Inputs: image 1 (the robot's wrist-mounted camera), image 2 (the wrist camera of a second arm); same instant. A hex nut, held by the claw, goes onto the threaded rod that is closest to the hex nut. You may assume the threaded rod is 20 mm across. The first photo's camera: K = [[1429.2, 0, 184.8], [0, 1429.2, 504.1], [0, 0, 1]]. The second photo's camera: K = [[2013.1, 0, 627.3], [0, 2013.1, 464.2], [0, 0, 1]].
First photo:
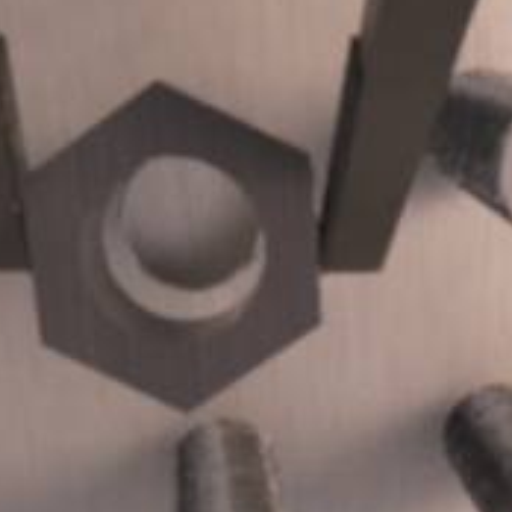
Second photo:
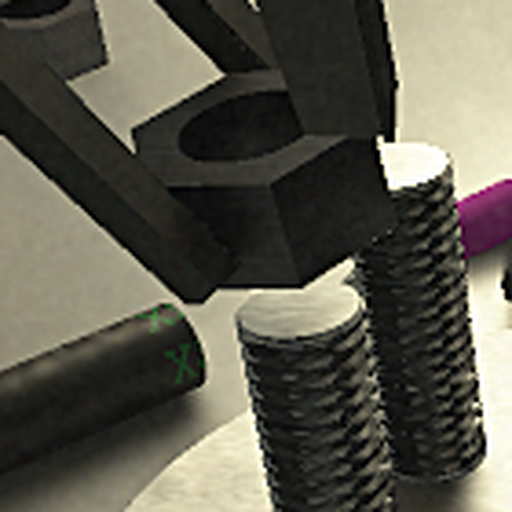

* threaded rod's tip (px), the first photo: (192, 220)
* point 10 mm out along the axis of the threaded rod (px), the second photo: (288, 247)
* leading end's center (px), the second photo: (280, 229)
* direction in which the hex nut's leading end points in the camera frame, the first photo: [0.09, -0.29, 0.95]
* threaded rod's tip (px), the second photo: (299, 307)
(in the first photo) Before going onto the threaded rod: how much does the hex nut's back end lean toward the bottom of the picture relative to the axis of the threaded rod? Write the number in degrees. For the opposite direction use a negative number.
-3
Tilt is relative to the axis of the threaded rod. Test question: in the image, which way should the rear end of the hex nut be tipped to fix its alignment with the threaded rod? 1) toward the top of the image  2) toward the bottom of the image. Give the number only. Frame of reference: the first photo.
2
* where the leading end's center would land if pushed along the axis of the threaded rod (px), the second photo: (295, 310)
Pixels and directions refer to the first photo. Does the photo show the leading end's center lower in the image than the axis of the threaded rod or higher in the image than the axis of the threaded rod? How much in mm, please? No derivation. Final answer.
0 mm
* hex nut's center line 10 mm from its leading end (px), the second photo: (262, 169)
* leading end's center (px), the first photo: (186, 236)
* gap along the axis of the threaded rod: 14 mm
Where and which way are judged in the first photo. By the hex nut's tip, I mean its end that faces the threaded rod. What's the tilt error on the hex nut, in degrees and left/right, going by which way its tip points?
6° right
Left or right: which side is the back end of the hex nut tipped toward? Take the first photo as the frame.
Left
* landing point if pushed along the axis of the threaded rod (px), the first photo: (184, 218)
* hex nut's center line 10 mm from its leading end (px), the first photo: (178, 245)
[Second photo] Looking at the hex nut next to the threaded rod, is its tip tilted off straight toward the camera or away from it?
Its tip is tilted off away from the camera.
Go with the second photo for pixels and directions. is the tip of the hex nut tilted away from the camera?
yes
